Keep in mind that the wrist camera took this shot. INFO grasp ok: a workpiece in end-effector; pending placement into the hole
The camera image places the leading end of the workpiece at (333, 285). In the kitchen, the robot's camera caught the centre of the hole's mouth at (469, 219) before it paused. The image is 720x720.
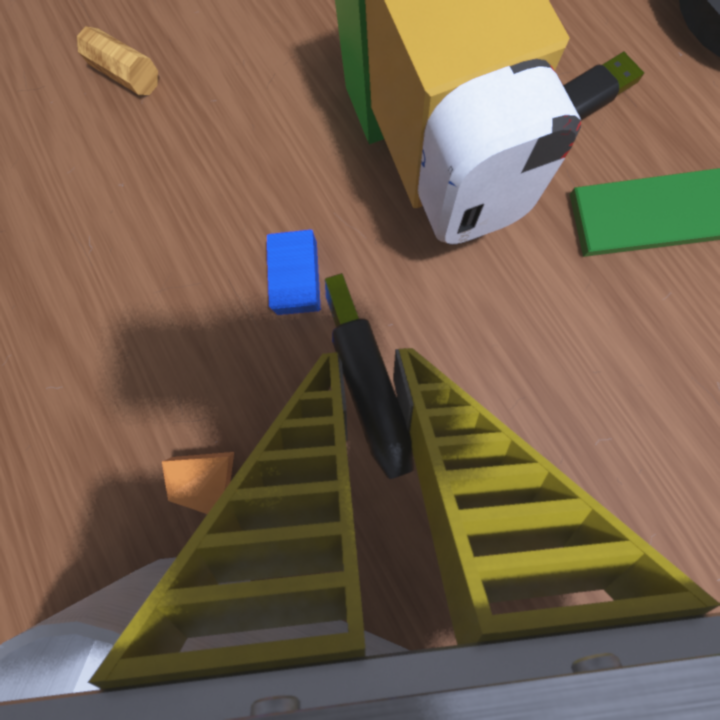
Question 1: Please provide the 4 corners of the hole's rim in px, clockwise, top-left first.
(465, 210), (483, 203), (473, 227), (457, 233)
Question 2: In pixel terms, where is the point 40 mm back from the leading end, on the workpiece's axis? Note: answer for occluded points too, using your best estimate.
(389, 442)
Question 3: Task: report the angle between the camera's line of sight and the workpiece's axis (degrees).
68 degrees
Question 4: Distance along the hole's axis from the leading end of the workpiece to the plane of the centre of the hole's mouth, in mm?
9.9 mm
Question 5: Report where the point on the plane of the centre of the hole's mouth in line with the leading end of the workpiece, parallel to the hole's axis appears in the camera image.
(321, 250)
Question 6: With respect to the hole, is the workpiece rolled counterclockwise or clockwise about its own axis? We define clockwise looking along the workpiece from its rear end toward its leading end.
clockwise
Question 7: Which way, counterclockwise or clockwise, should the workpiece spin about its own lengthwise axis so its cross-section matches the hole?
counterclockwise
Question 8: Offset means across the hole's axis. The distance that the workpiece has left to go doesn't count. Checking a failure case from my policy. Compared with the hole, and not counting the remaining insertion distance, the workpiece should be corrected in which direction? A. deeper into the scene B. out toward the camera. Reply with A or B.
A
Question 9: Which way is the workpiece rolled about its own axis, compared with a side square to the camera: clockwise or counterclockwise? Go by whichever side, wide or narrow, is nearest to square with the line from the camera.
clockwise
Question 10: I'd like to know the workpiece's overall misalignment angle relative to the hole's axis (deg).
0 degrees
